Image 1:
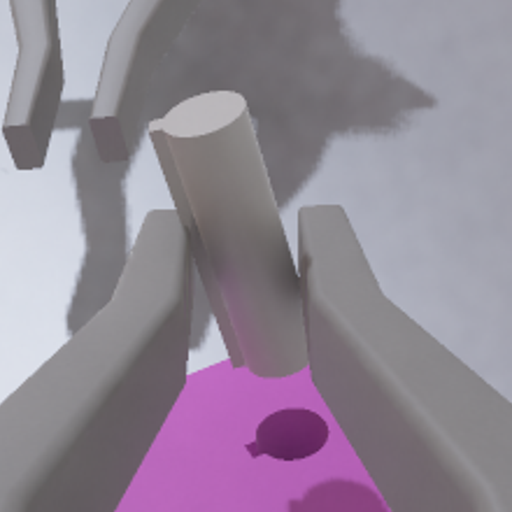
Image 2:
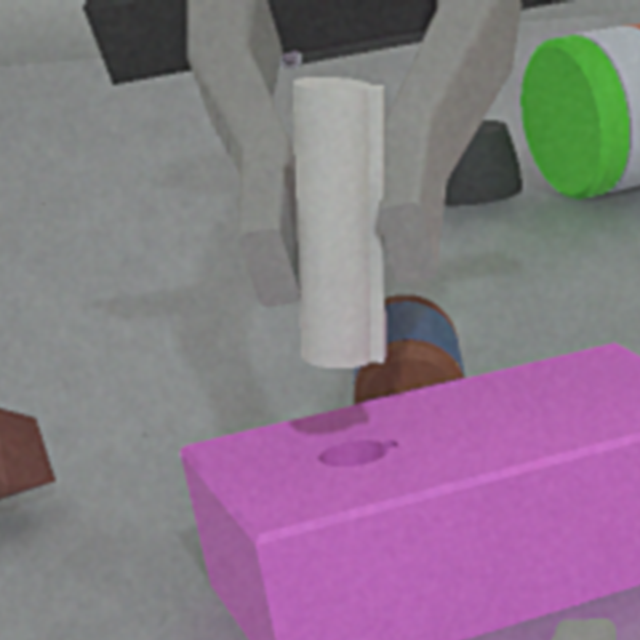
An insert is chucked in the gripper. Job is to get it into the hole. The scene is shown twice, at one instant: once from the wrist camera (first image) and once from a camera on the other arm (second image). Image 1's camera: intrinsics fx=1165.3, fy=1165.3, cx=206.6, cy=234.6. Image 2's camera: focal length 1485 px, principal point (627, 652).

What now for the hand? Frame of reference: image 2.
Tilt the insert's back end 8 deg left, pivoting on its tip. Twist it 25 deg counterclockwise, as seen from its back end. Then push it straight in.

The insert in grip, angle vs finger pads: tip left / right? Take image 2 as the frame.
Left
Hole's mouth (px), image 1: (292, 433)
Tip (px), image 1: (281, 352)
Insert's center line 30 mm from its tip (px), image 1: (224, 177)
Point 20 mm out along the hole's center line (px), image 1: (278, 329)
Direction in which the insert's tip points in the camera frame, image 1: [0.28, 0.80, 0.54]
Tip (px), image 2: (337, 356)
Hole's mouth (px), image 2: (353, 453)
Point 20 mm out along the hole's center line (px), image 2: (332, 330)
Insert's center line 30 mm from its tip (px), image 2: (333, 154)
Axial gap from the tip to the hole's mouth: 16 mm
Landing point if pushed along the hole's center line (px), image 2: (353, 453)
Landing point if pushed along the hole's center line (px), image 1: (292, 433)
